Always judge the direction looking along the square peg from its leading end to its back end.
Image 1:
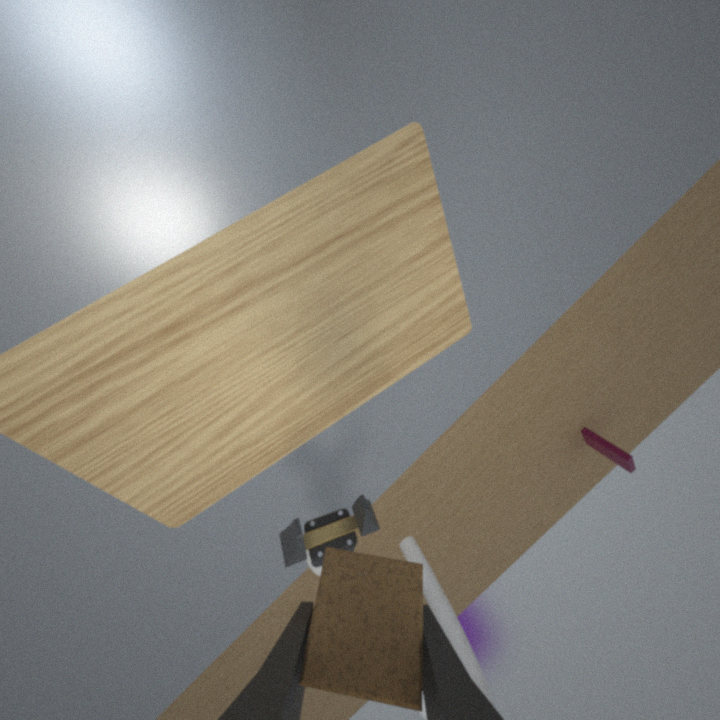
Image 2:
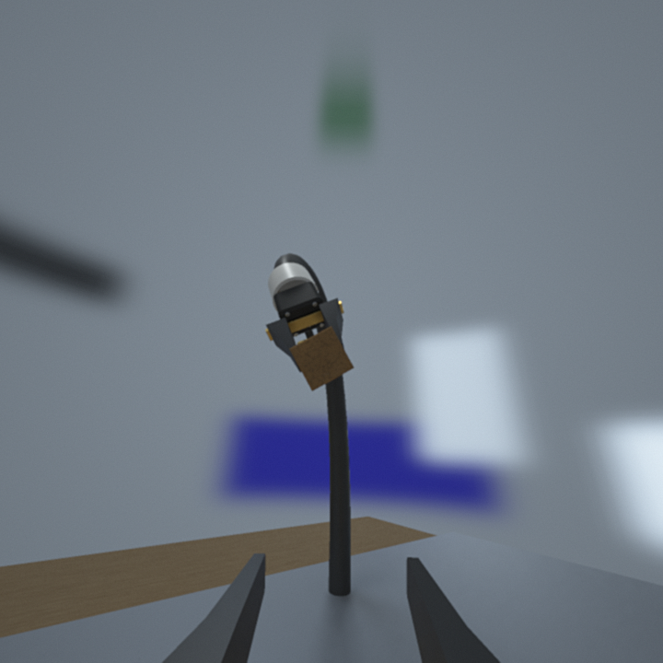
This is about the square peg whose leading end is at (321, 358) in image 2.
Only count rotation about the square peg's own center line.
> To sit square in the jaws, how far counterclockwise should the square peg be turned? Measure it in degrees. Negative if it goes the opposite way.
-7
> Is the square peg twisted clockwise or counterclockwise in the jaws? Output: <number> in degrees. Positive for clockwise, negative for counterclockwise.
-7
